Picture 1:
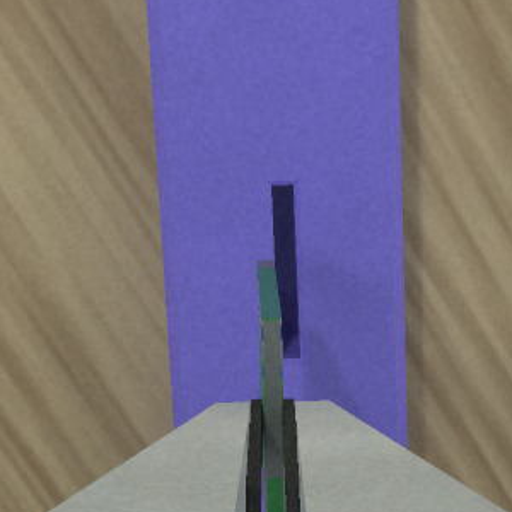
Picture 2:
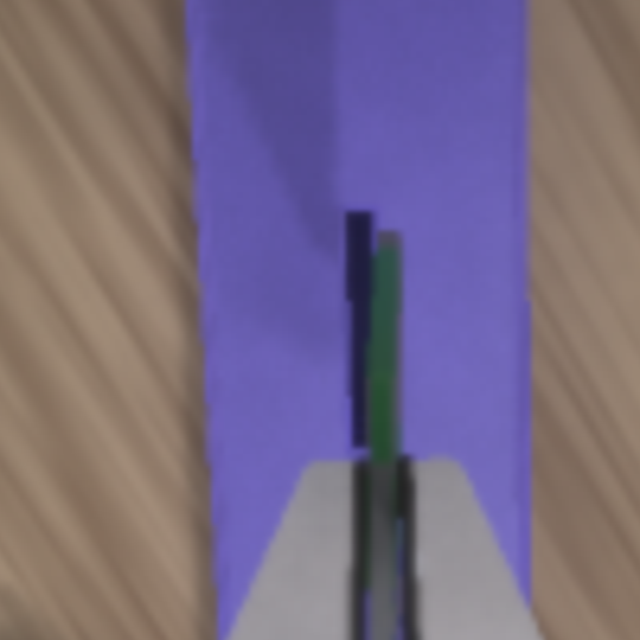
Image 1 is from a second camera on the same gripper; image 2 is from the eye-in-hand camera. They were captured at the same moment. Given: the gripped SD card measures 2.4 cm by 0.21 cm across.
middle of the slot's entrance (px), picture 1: [286, 274]
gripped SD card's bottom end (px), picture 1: [267, 354]
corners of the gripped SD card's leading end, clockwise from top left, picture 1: [256, 260], [273, 259], [278, 447], [261, 448]
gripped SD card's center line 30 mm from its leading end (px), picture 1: [273, 426]
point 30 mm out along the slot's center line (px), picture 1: [291, 350]
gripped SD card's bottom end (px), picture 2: [390, 353]
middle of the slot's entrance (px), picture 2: [363, 333]
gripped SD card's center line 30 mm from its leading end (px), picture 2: [383, 510]
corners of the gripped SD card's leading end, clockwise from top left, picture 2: [377, 228], [401, 228], [402, 473], [379, 473]
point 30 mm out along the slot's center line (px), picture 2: [357, 435]
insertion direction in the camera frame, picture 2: [-0.01, -0.25, 0.97]
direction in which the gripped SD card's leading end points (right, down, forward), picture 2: [0.01, -0.35, 0.94]
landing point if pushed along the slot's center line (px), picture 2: [391, 293]
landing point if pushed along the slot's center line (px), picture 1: [266, 304]

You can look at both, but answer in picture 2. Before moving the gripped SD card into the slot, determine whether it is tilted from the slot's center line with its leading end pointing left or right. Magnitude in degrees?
right, 1°

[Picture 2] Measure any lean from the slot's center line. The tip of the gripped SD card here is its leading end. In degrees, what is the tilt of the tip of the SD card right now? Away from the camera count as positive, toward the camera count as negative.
-6°

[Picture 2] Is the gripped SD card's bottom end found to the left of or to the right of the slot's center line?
right

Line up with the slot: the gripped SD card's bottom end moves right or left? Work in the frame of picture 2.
left

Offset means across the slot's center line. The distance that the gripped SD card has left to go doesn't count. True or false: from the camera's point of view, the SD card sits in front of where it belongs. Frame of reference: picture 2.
True

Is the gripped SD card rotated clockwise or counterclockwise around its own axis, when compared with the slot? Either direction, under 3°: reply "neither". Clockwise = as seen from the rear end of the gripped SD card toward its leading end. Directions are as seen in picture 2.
neither

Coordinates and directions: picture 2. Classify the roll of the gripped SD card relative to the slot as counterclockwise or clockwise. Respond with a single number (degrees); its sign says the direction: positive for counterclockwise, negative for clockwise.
-1
